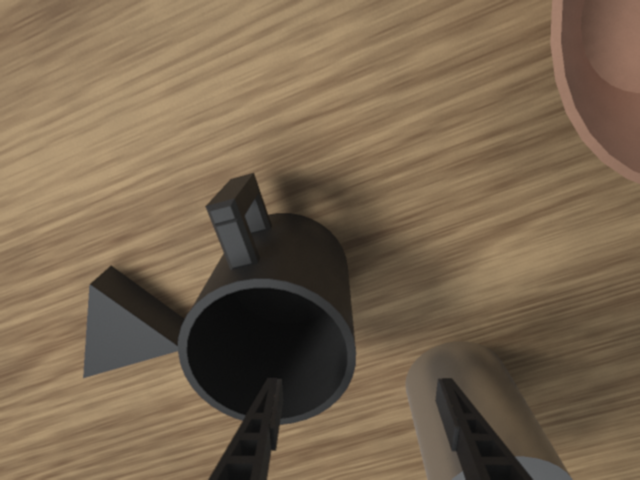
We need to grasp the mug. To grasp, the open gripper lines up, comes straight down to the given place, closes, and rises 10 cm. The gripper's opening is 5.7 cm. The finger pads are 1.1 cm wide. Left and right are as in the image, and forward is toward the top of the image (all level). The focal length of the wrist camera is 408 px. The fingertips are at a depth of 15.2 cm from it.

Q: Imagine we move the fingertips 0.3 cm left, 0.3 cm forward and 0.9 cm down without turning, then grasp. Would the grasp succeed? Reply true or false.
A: false

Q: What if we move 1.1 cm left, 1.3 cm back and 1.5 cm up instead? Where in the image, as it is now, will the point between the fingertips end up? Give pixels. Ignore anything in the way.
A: [328, 448]

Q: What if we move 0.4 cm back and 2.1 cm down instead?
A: [355, 360]

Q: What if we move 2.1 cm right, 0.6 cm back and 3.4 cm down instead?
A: [399, 347]
